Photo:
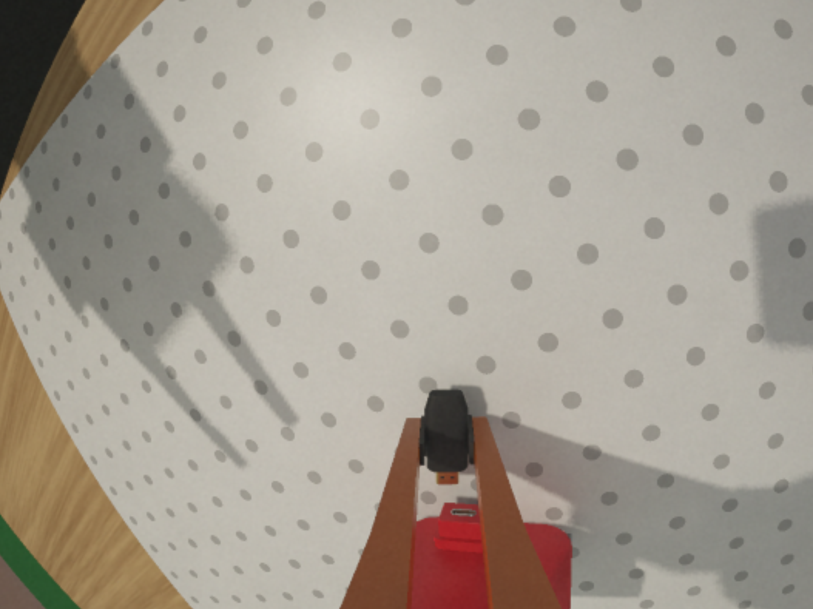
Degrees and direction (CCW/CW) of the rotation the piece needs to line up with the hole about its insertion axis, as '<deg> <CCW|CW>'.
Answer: 13 CW
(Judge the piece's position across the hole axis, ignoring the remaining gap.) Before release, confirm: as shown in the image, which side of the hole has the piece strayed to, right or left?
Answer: Left
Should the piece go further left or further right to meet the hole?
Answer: right
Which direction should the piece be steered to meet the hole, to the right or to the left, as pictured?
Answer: It should be steered to the right.
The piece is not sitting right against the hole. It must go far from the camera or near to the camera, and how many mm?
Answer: Near to the camera, by 2.8 mm.
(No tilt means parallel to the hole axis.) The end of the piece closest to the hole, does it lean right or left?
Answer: It leans left.
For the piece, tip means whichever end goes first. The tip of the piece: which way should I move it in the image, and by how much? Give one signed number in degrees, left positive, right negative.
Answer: -3°
